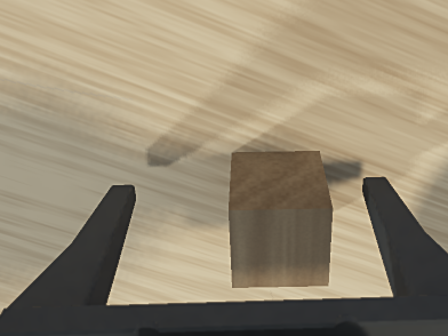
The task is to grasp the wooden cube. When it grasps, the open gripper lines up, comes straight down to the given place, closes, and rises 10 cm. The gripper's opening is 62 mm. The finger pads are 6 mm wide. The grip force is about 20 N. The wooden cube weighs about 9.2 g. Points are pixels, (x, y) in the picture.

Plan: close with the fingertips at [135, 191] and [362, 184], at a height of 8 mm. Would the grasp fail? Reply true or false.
false
